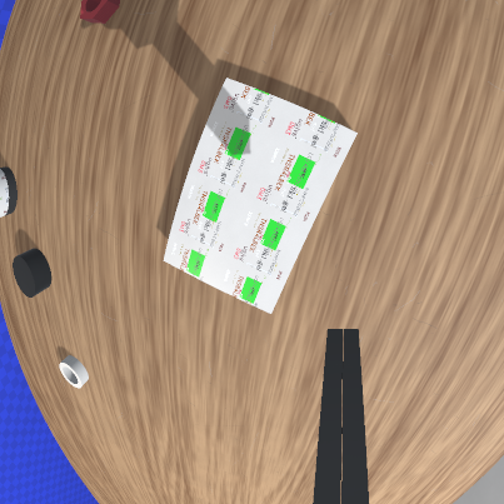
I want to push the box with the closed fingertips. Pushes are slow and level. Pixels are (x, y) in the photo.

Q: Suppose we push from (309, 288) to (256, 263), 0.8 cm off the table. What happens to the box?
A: It slides, and turns clockwise by about 20° (seen from above).
